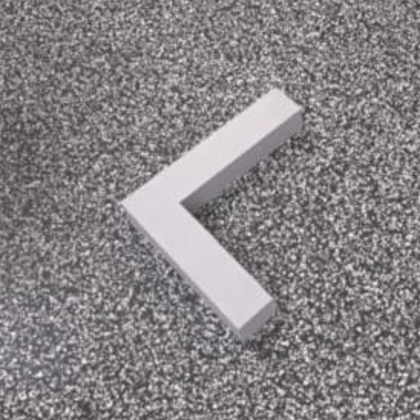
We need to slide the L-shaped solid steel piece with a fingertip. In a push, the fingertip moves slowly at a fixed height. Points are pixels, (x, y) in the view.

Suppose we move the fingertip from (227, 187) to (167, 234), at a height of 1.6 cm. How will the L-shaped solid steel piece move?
It slides along with almost no turn.
